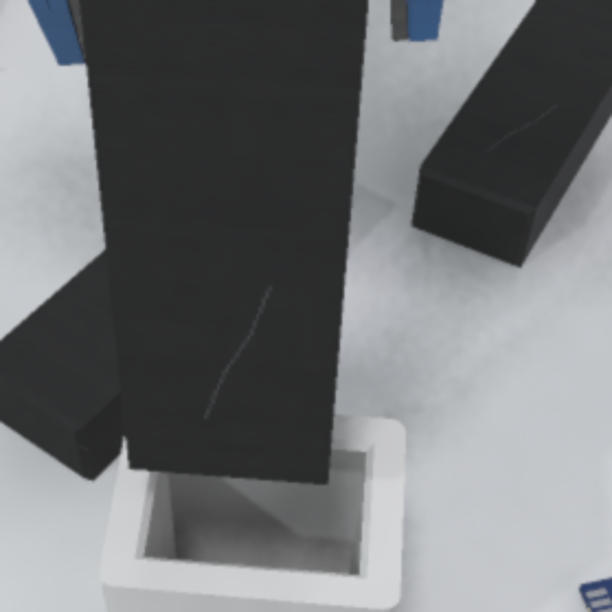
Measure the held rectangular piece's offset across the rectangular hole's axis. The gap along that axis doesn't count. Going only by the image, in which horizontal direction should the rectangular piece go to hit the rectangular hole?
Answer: Rightward

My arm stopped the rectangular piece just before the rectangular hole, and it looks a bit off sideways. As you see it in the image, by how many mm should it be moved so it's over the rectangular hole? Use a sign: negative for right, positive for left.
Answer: -3.1 mm

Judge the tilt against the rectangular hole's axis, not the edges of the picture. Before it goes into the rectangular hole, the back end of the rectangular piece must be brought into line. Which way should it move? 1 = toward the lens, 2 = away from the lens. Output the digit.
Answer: 1

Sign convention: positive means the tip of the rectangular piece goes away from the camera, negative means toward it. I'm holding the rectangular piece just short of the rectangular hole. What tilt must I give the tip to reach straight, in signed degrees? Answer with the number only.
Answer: 7.8

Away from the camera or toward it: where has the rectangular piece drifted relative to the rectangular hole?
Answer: Away from it
